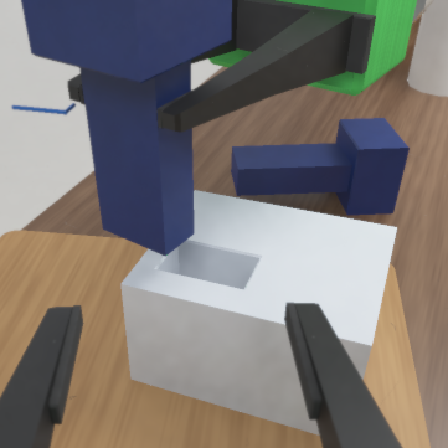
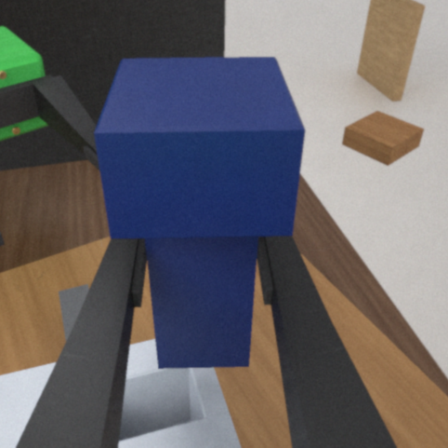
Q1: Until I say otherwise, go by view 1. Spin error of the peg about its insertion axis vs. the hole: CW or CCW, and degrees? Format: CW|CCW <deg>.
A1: CW 15

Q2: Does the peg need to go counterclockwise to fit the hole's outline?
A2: Yes

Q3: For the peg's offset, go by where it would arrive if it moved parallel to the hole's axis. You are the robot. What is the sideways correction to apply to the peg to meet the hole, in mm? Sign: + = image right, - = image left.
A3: +26.0 mm

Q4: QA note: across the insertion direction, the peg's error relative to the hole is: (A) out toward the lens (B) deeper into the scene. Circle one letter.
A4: B
